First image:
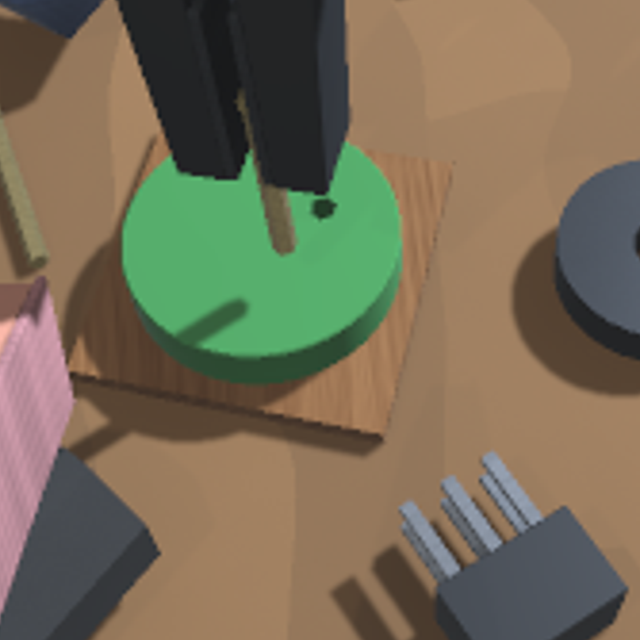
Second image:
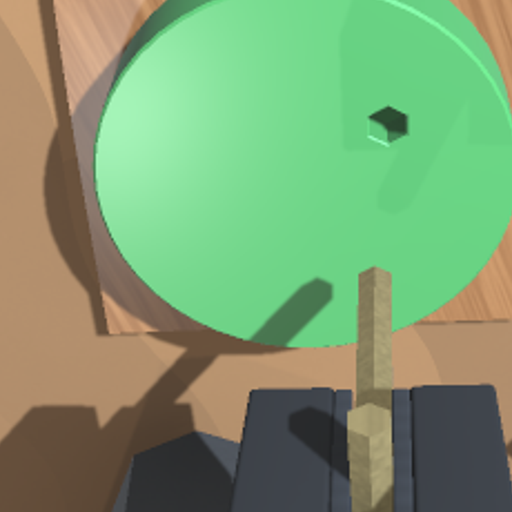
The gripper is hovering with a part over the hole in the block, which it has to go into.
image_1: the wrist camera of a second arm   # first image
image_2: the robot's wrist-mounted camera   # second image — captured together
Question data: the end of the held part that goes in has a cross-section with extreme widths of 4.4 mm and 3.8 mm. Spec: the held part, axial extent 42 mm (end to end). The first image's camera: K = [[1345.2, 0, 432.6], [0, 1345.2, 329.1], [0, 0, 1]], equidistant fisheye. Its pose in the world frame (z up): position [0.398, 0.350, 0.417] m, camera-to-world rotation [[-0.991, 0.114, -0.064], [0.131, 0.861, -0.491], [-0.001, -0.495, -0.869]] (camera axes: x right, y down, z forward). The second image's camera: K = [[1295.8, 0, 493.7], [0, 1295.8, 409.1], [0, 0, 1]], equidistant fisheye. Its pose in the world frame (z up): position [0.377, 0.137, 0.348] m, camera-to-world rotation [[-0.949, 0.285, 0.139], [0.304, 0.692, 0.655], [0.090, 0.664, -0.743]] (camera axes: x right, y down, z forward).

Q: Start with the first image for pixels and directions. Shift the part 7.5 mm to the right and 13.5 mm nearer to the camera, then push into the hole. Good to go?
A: Not yet. That move goes the wrong way. Shift the part 7.5 mm to the right and 13.5 mm further from the camera. Then push it straight in.
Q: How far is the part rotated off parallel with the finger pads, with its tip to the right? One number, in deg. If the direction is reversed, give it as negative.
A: 0
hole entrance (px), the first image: (322, 208)
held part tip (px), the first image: (285, 246)
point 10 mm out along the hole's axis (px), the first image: (318, 175)
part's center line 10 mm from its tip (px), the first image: (278, 213)
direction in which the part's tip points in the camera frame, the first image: [0.02, 0.50, 0.87]
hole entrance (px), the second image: (387, 126)
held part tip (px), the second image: (375, 279)
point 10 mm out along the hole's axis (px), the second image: (389, 170)
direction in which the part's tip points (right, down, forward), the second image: [-0.07, -0.66, 0.74]
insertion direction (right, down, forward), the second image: [-0.09, -0.66, 0.74]
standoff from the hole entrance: 9.5 mm
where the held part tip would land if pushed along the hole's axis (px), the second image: (373, 234)
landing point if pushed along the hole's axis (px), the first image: (290, 275)
